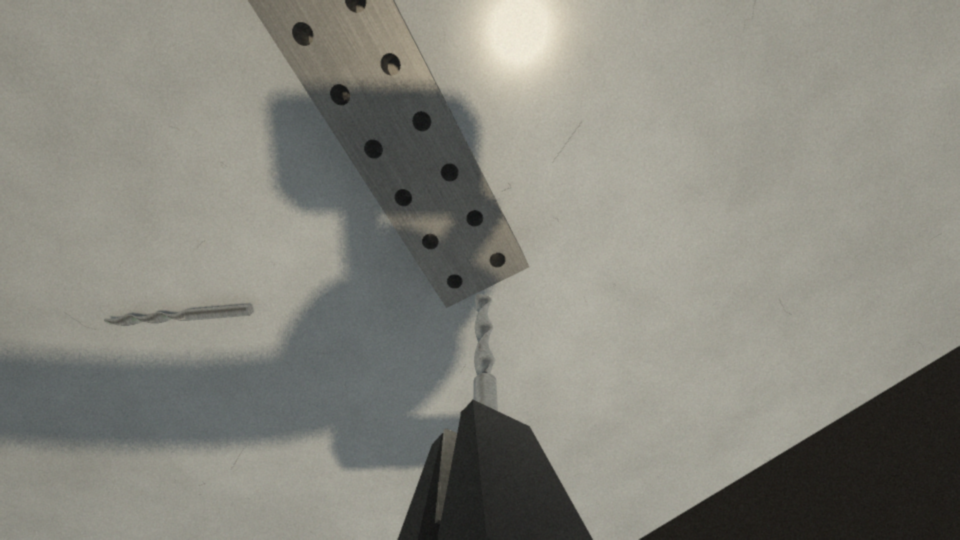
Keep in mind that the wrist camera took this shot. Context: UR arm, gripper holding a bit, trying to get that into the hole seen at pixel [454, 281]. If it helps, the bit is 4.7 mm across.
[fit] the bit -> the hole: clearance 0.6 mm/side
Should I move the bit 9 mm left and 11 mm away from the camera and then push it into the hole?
Not yet. Tilt the bit's rear end 3° right and 5° toward the camera, pivoting on its leading end. Then make that move, and push it straight in.
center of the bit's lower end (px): x=483, y=297
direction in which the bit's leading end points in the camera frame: [0.00, -0.48, 0.88]
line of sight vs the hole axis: 25°
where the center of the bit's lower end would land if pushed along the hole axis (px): x=477, y=251
